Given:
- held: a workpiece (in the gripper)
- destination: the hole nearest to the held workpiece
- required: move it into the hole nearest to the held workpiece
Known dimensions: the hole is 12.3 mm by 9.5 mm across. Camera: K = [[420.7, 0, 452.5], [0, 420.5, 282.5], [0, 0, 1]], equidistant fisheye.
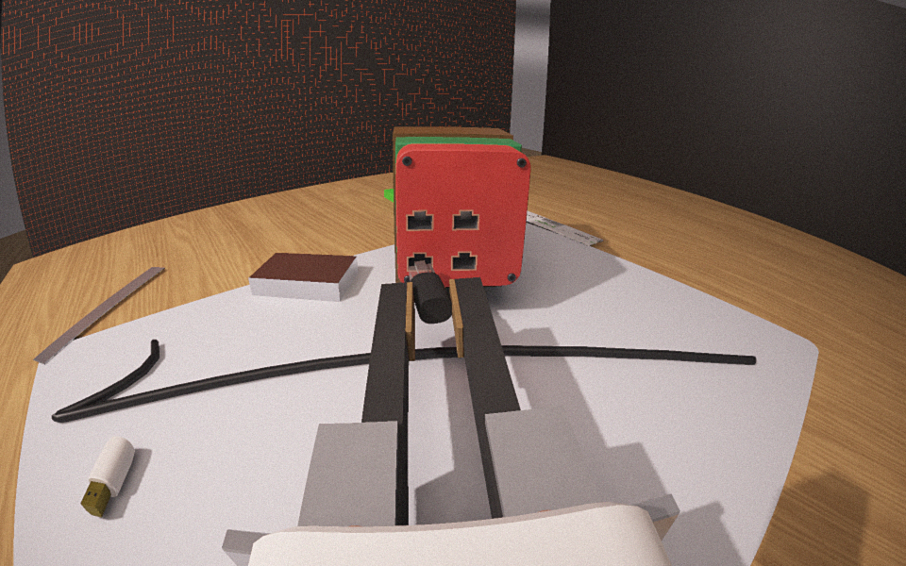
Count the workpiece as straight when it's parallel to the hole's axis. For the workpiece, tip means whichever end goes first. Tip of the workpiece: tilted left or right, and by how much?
Left by 7.2°
